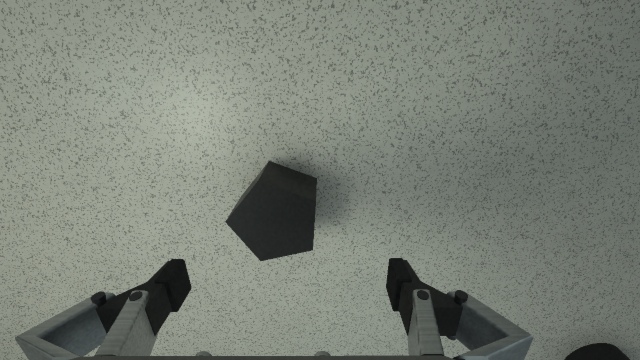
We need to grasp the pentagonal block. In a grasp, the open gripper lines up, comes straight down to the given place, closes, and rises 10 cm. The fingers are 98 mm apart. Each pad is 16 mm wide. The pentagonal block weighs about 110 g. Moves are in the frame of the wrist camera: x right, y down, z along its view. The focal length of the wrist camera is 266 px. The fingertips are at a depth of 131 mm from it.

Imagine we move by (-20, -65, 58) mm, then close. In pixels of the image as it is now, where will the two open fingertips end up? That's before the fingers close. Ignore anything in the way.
(200, 154) and (338, 153)

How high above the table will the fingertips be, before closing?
23 mm

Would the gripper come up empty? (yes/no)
yes
